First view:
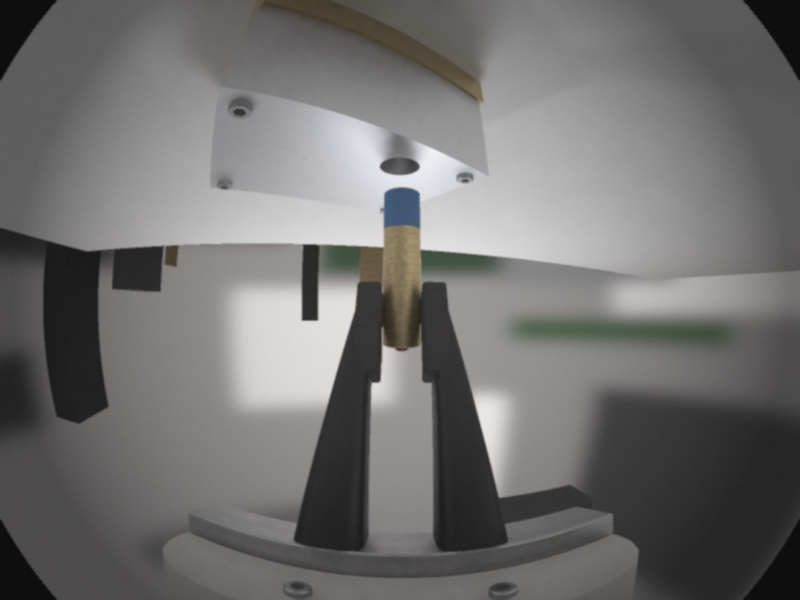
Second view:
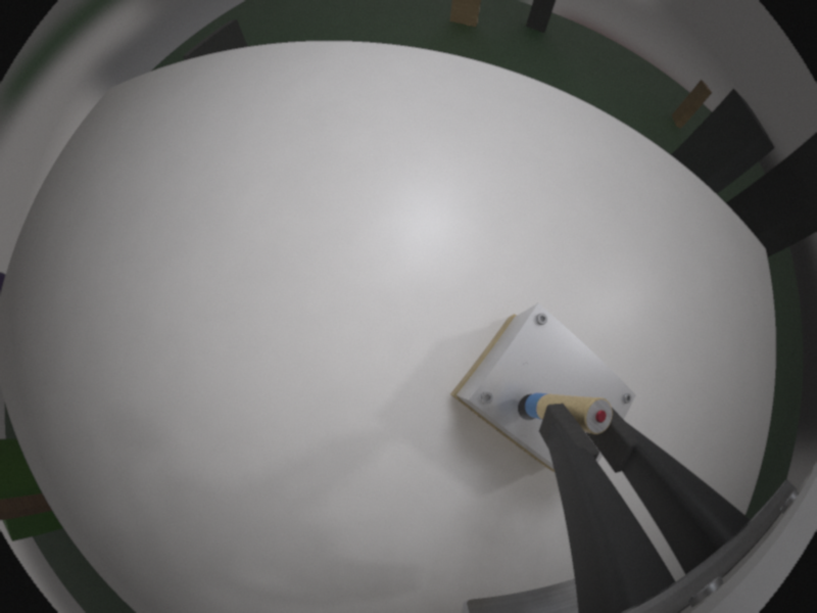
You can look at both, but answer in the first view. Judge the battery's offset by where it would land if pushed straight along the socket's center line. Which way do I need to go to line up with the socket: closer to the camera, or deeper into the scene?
Closer to the camera.
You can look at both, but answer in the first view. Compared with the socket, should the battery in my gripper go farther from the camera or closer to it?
It should go closer to the camera.
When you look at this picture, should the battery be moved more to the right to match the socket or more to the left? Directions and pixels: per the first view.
left
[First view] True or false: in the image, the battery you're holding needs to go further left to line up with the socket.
True
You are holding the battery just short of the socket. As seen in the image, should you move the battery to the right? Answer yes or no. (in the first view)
No
